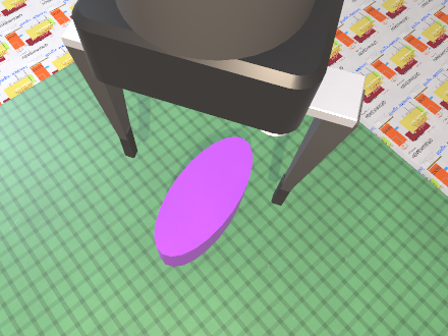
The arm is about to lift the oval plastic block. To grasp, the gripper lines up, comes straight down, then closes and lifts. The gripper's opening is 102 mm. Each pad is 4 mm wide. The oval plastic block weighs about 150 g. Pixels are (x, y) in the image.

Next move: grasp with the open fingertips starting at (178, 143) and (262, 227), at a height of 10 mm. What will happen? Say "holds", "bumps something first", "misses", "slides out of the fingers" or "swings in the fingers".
holds
